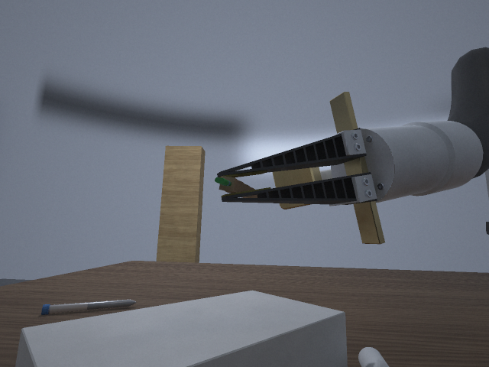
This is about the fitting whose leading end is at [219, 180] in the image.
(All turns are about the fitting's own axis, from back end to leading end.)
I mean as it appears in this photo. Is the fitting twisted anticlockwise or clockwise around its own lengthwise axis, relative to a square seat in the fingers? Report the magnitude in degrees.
Clockwise, 19.3 deg
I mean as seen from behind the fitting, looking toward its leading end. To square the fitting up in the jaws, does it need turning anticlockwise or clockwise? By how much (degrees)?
Clockwise, 19.3 deg
